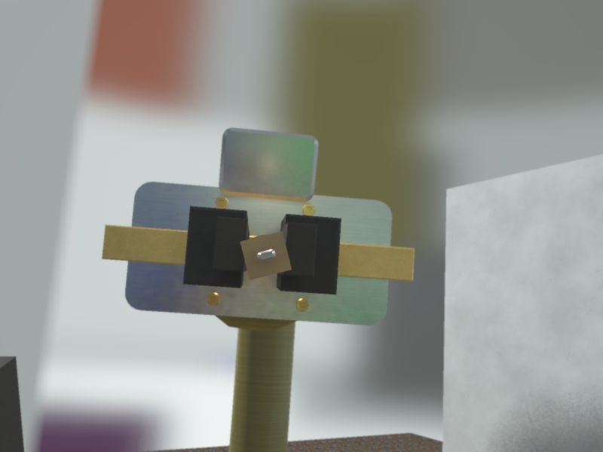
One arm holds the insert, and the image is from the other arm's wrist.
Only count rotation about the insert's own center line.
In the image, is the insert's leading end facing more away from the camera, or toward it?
Toward
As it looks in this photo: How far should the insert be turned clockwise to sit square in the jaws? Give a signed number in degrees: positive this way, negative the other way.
18
